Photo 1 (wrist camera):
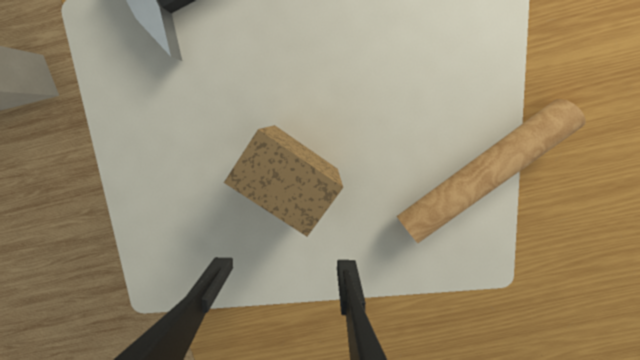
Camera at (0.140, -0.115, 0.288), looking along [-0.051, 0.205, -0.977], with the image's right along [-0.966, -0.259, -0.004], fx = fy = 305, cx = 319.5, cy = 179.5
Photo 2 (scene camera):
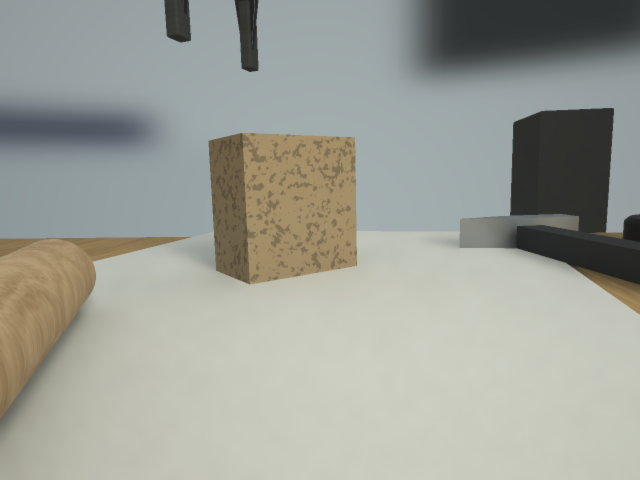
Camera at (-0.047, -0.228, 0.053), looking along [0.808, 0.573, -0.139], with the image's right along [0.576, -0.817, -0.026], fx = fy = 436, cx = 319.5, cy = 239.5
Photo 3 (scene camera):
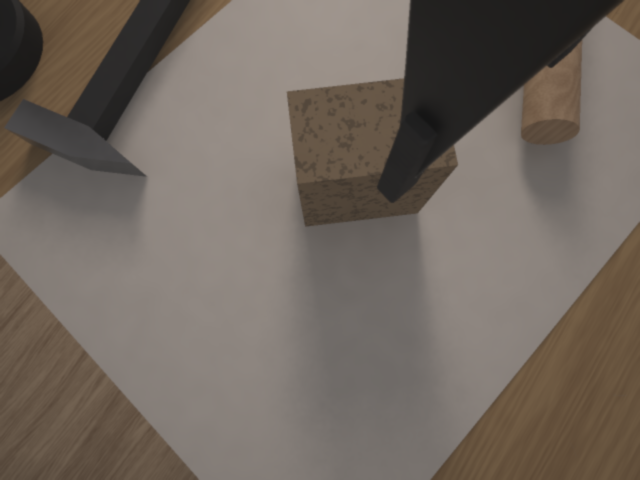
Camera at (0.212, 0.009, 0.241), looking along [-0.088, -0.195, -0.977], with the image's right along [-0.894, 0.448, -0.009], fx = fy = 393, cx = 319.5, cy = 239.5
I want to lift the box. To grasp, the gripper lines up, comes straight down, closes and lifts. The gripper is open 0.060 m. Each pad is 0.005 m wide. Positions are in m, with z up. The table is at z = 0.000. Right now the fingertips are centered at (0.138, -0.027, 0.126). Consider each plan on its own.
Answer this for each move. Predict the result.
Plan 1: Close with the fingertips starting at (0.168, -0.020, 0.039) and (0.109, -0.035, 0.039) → It slips out as the fingers close.
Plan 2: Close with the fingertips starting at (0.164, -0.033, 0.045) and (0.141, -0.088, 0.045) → It's held firmly, and lifts cleanly.
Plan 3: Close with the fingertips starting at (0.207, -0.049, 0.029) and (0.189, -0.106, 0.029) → The fingers miss it, and close on air.
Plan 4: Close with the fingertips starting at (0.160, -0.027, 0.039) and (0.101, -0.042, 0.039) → It slips out as the fingers close.
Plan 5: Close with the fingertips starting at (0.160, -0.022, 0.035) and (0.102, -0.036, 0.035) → It slips out as the fingers close.
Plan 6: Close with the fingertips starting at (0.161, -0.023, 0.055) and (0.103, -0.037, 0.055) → It slips out as the fingers close.
